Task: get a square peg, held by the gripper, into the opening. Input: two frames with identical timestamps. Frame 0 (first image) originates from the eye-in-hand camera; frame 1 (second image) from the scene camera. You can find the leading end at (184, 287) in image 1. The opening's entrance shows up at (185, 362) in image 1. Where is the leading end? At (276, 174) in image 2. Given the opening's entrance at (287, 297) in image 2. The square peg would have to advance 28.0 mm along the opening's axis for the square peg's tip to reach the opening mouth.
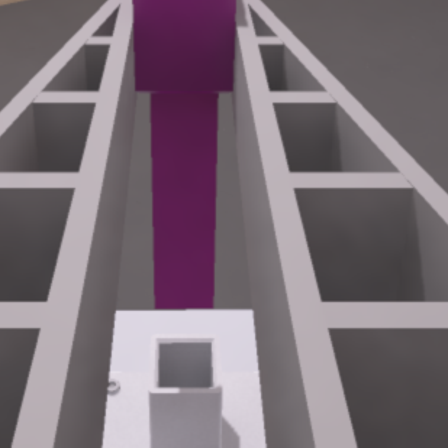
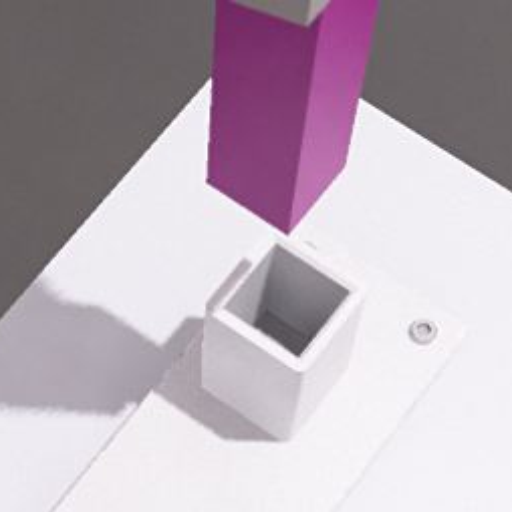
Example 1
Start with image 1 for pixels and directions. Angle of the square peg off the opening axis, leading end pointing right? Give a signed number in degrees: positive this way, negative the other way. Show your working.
Leading end at (184, 287)
50 mm back along its center line: (184, 90)
If it were straight, that would be at (184, 90)
The difference has a component of 0.1 px right
At about 5.14 px/mm, that's 0.1 / 5.14 = 0.0 mm
Its upper end leans asin(0.0 / 50) = 0° that way
So: 0
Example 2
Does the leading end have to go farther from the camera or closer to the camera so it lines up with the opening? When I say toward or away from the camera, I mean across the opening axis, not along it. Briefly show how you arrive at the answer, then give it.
Image 1: leading end at (184, 287), opening at (185, 362)
Image 2: leading end at (276, 174), opening at (287, 297)
Let g be the gap along the axis, d the offset away from image 1's camera, and s the offset to the right in image 1
s ≈ -0.3 mm
In image 1 it looks 15.2 mm out along the axis: 0.66 g + 0.75 d = 15.2
In image 2 it looks 15.0 mm out along the axis: 0.46 g - 0.41 d - 0.79 s = 15.0
Solving: g = 28.1 mm, d = -4.5 mm
So: farther
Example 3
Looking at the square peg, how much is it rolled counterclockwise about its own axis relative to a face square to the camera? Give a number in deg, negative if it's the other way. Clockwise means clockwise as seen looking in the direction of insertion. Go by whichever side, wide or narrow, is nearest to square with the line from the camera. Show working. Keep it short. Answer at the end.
Across its leading end, its midline runs from (155, 287) to (212, 287)
Square to the camera, that would run from (155, 287) to (212, 287)
So it's rolled about 0°
So: 0
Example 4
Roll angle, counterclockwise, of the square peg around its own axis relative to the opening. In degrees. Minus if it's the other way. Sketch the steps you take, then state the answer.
Across its leading end, its midline runs from (155, 287) to (212, 287)
Matched to the opening, that would run from (155, 287) to (212, 287)
So it's rolled about 0°
So: 0
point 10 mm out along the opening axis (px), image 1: (185, 331)
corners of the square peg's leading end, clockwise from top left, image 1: (156, 266), (211, 266), (213, 309), (154, 309)
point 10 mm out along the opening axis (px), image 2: (292, 263)
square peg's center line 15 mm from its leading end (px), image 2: (284, 108)
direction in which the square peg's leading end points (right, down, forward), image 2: [-0.04, 0.36, 0.93]
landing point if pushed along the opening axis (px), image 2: (262, 278)
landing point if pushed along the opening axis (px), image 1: (184, 377)
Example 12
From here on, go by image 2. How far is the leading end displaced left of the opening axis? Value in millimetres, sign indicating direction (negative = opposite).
3.8
